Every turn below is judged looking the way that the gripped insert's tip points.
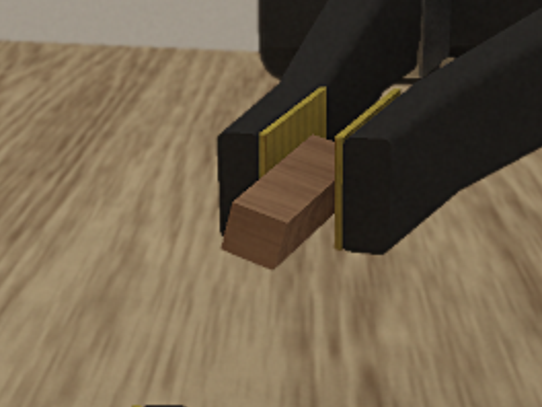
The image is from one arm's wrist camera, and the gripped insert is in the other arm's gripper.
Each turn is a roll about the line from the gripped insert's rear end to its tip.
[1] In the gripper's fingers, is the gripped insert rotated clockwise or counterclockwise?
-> counterclockwise
